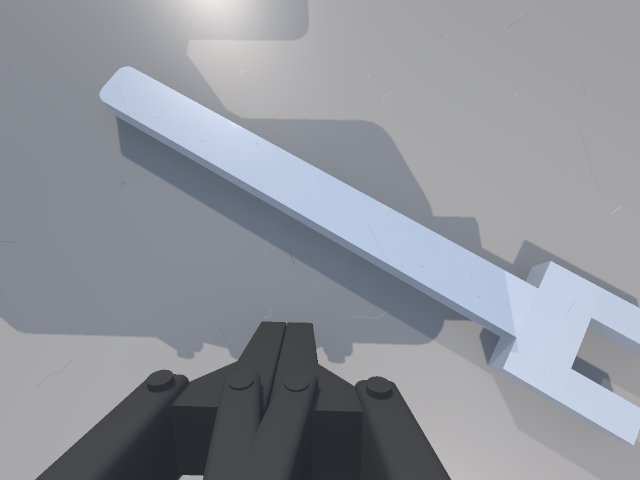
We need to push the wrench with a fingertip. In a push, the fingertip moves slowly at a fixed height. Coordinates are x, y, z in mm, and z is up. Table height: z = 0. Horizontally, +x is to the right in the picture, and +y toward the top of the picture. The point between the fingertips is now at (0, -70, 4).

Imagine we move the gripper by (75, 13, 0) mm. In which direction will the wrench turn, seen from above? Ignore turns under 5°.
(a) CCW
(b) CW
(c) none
a

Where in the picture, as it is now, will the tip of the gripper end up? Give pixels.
(557, 298)

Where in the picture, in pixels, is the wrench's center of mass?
(371, 231)
